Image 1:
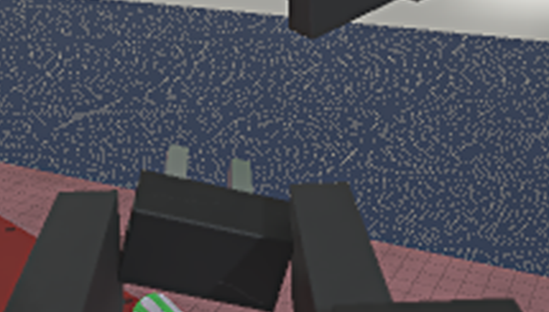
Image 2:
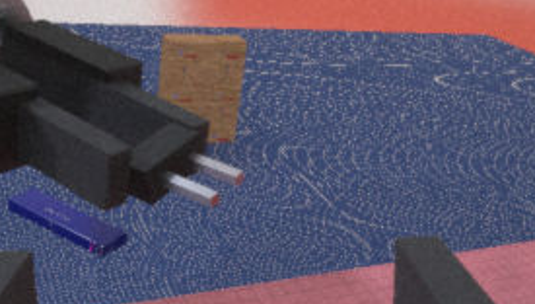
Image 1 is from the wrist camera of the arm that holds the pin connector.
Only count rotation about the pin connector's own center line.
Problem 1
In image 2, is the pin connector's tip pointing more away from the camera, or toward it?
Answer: Toward

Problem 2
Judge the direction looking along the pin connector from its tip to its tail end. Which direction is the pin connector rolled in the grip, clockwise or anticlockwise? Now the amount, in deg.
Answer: Anticlockwise, 15.9°

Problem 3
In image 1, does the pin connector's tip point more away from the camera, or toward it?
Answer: Away
